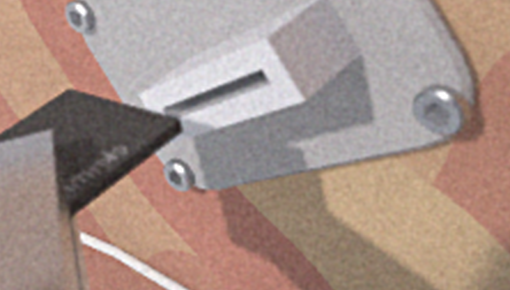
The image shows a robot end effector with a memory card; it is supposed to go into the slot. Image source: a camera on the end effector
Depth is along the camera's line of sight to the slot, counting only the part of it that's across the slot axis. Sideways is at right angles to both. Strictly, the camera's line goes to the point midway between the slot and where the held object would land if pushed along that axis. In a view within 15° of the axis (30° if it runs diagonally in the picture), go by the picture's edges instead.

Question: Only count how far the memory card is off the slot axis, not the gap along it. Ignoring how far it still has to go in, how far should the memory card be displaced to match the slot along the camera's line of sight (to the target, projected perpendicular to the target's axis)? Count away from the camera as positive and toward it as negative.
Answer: -7 mm
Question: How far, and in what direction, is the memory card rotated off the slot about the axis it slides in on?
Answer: 27.5 degrees clockwise
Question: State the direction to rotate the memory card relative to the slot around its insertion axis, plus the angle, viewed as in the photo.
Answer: counterclockwise, 27.5°
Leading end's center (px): (122, 107)
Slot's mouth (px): (211, 97)
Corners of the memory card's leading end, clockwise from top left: (69, 87), (181, 118), (184, 130), (73, 98)
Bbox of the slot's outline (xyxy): [161, 68, 271, 121]
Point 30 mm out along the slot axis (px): (65, 208)
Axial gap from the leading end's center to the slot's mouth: 9 mm
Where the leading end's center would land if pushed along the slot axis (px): (163, 78)
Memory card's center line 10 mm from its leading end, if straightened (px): (75, 141)
